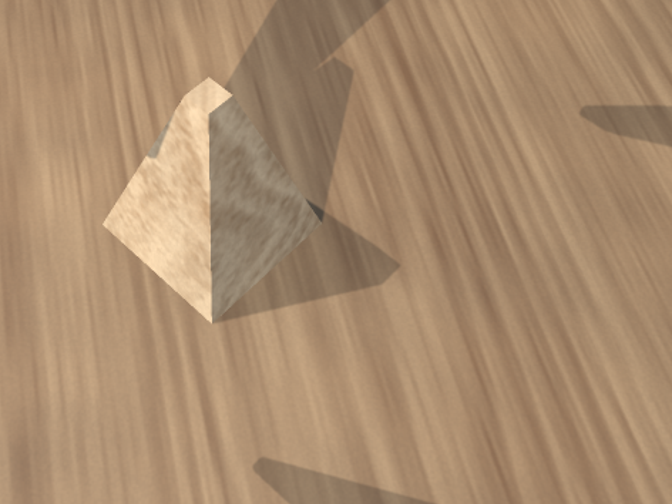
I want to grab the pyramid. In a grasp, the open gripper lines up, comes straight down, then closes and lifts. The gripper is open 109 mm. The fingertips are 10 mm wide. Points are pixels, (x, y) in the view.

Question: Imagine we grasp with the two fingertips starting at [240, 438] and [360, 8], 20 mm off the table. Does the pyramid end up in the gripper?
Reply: No
